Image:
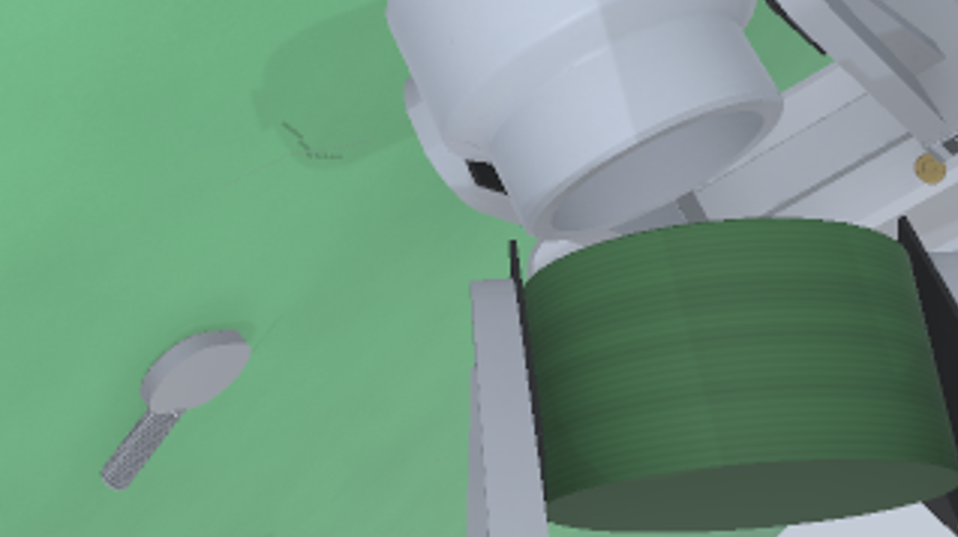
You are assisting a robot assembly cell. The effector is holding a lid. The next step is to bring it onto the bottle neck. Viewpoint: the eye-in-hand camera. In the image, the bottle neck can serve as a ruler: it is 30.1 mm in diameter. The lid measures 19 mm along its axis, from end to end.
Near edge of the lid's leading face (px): x=687, y=222
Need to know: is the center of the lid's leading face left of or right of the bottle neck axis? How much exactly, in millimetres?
Left, 0.6 mm
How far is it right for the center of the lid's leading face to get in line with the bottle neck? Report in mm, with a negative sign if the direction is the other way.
+0.6
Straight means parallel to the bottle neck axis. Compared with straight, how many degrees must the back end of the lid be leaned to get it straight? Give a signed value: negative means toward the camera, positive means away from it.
+7.7°
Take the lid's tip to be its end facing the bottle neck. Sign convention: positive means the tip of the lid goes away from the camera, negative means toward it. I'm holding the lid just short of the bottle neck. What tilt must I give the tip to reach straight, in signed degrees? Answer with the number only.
-7.7
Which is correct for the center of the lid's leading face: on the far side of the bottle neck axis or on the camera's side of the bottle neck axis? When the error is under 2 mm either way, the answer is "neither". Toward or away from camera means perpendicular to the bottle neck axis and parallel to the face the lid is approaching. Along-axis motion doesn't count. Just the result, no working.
Camera's side
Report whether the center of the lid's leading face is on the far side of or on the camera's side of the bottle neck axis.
Camera's side
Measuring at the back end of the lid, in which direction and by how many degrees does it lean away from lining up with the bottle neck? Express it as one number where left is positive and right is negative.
+19.0°
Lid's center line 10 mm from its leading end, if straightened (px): x=764, y=382
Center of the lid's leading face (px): x=710, y=281
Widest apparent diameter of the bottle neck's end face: 278 px
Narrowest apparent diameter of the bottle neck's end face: 67 px
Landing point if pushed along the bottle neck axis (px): x=643, y=157
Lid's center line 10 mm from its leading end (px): x=728, y=390
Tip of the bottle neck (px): x=658, y=173
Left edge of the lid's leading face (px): x=525, y=306
